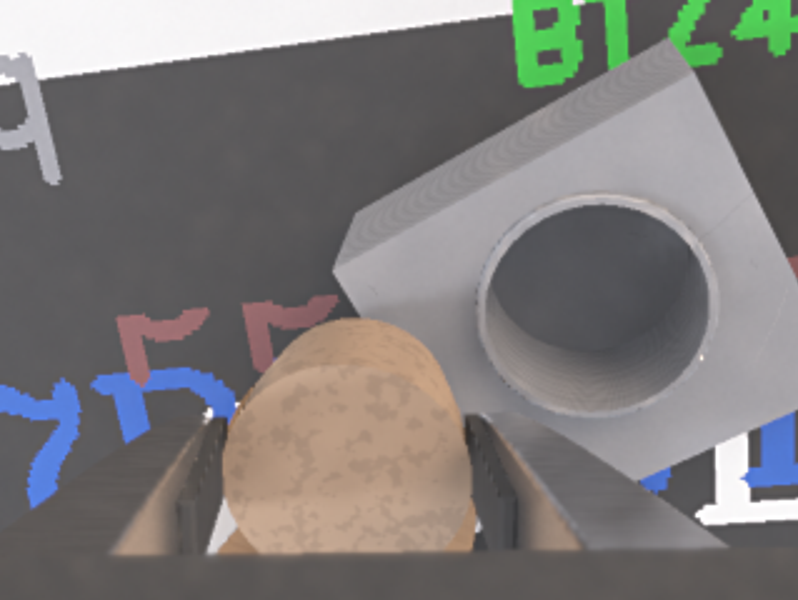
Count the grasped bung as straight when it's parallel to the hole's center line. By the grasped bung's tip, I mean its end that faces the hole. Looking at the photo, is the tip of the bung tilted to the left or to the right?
To the left.
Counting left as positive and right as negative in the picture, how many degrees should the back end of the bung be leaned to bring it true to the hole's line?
3°
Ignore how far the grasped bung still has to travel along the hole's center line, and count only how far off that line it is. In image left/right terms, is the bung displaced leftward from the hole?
Yes
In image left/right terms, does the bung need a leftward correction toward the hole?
No
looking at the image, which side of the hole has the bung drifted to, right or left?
left
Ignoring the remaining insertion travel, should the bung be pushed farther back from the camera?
No.
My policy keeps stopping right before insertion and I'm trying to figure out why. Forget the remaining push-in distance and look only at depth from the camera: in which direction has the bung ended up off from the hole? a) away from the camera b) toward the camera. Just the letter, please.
a
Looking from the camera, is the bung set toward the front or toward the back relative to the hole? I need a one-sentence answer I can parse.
It is set toward the back.
